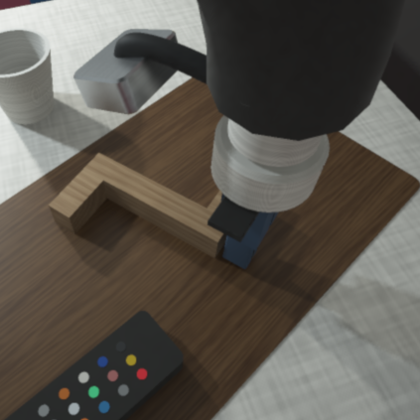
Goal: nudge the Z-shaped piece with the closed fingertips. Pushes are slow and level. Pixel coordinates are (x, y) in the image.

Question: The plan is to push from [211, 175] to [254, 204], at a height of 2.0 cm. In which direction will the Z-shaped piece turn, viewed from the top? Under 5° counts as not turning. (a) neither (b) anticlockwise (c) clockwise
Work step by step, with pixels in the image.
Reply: In the image, it goes mostly right.
The center of mass is at [154, 203]. Projected to the push's height, it's at [153, 199].
The push's line passes above the center of mass.
Pushing right, above the center of mass, turns it clockwise.
Answer: c
